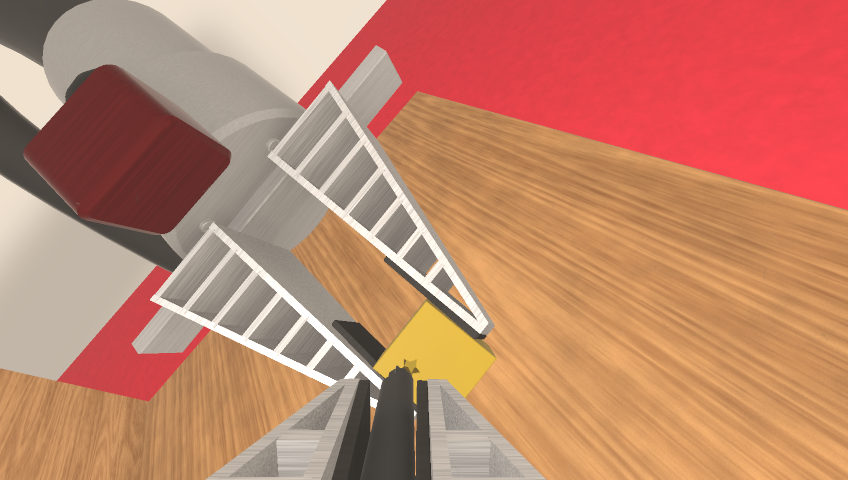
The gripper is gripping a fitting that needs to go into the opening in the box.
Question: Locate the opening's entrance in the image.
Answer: [409, 368]
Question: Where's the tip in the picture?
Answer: [398, 370]
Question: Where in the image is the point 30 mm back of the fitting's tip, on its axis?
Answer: [389, 461]
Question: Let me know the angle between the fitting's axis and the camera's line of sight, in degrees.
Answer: 29 degrees
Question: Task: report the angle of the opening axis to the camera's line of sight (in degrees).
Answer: 15 degrees
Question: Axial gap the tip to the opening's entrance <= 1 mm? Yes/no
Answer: No
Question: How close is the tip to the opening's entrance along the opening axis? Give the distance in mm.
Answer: 6.2 mm
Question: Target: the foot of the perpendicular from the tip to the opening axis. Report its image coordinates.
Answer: [407, 375]
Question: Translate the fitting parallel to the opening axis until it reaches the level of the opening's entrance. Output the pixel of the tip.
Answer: [401, 363]
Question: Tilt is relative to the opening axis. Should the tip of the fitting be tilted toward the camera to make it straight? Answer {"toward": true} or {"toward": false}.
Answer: {"toward": false}
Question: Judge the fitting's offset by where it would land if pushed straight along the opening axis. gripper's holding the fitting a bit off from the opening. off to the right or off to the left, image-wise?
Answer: to the left
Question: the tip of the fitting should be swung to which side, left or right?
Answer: right
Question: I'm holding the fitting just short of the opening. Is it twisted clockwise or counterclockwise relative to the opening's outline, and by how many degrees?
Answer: Clockwise, 24 degrees.
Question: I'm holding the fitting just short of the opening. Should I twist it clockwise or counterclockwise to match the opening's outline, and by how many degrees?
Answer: Counterclockwise, 24 degrees.
